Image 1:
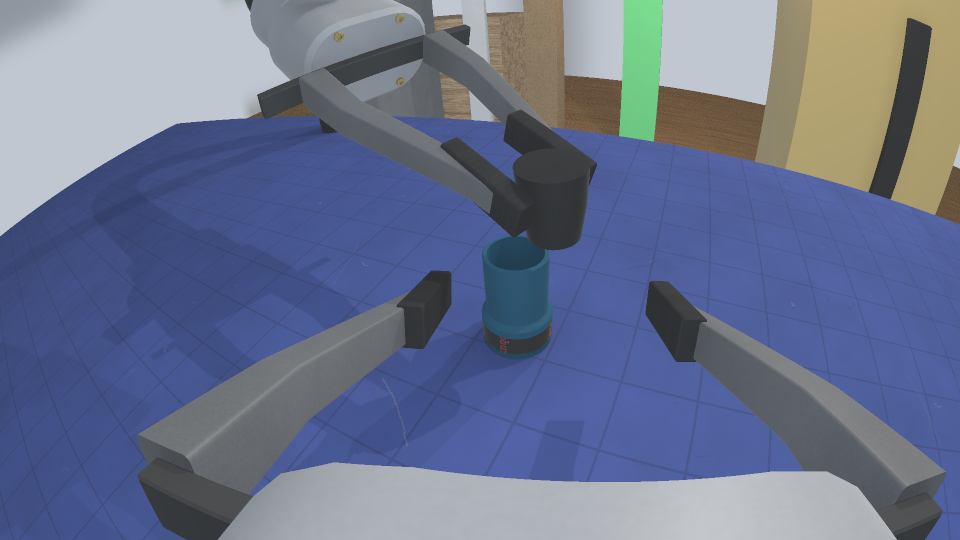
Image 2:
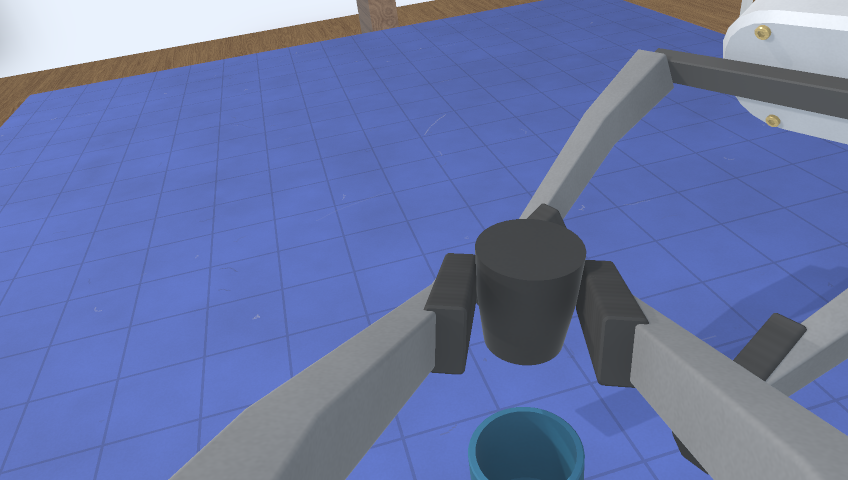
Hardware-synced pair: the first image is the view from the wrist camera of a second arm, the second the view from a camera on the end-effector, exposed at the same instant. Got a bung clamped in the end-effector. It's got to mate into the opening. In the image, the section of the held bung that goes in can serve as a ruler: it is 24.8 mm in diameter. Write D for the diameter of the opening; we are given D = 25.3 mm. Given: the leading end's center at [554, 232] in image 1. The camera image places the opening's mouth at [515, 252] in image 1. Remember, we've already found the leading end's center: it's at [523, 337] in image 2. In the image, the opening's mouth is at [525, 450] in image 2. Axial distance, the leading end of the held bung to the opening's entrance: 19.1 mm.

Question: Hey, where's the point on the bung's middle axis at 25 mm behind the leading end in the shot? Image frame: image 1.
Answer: [551, 173]

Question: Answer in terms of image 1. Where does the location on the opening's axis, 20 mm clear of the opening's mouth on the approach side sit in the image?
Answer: [514, 211]

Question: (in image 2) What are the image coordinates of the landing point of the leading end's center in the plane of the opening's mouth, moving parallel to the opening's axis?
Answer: [525, 387]

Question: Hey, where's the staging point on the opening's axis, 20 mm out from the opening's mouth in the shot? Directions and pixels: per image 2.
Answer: [523, 395]

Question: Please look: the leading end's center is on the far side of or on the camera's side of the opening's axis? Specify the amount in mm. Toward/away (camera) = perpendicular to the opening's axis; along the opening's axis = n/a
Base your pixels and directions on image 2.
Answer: far side, 21 mm

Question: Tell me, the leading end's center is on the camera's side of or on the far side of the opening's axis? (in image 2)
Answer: far side

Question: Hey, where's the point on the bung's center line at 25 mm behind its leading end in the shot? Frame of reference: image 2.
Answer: [529, 259]

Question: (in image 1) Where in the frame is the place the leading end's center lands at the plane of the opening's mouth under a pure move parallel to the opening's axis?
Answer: [552, 273]

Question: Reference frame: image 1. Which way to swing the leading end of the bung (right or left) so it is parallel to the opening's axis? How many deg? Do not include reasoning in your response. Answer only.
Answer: left, 3°

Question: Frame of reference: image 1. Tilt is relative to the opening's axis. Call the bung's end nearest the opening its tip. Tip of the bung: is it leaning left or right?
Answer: Right.
